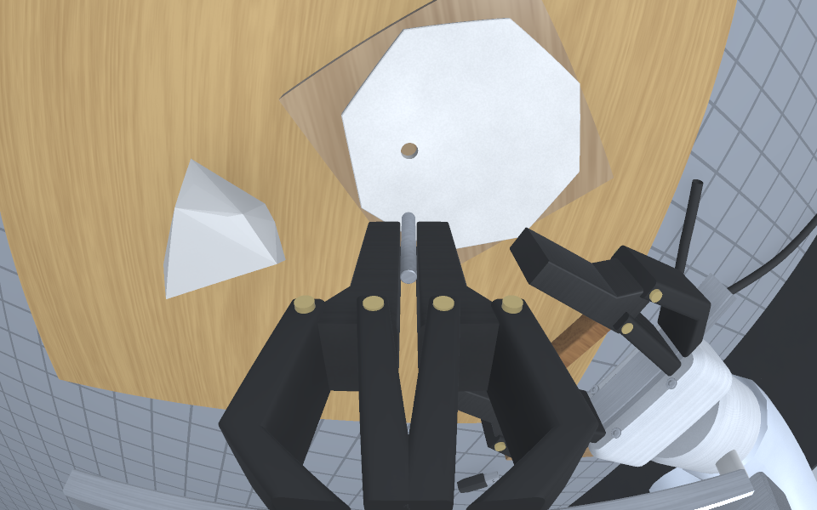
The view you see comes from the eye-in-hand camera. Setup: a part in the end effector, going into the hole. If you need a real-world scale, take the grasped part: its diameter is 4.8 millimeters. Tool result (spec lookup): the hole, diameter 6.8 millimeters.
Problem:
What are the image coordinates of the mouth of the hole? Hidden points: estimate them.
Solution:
(409, 151)
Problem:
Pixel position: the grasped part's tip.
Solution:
(408, 217)
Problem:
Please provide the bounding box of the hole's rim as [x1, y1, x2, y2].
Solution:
[400, 142, 418, 159]
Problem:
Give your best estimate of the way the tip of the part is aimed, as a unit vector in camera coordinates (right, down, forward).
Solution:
[0.00, -0.53, 0.85]
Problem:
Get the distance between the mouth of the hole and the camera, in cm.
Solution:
17.2 cm
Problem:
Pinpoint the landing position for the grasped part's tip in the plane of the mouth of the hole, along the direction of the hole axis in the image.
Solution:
(402, 191)
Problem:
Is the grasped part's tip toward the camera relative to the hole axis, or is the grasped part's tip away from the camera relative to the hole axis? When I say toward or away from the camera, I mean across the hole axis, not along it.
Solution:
Away
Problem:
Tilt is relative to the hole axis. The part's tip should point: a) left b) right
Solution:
a
